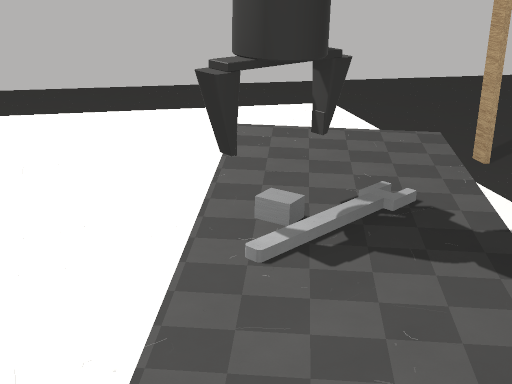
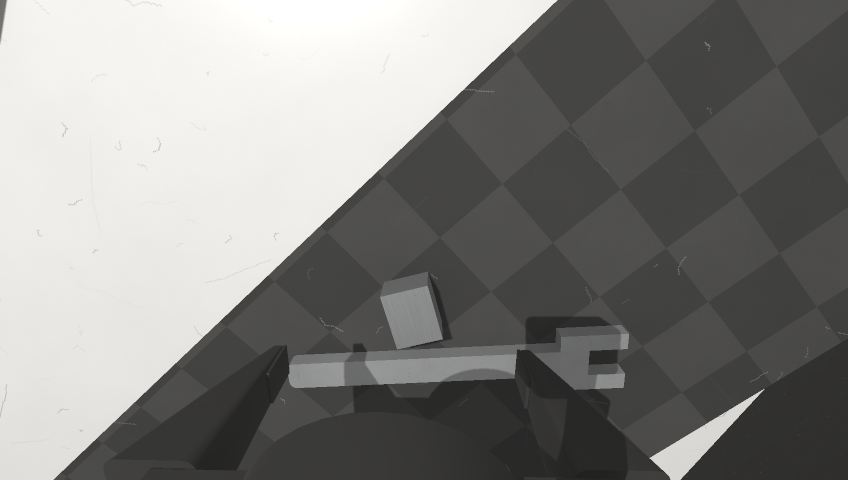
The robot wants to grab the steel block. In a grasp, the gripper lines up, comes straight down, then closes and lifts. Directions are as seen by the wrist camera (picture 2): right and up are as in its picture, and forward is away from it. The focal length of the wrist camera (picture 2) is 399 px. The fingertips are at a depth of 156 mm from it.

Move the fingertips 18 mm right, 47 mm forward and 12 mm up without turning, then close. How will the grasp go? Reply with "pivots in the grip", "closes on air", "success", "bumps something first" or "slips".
success

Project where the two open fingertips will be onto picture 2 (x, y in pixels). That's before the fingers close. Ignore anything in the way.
(354, 308) and (530, 311)

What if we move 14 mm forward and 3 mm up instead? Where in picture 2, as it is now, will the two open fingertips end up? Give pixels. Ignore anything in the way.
(299, 341) and (508, 345)

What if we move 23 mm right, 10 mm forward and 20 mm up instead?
(351, 303) and (565, 307)

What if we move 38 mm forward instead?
(314, 335) and (497, 338)

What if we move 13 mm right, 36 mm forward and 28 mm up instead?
(341, 279) and (526, 282)

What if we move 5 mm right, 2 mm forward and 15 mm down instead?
(301, 395) and (526, 399)

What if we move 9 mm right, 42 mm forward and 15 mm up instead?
(334, 303) and (513, 306)
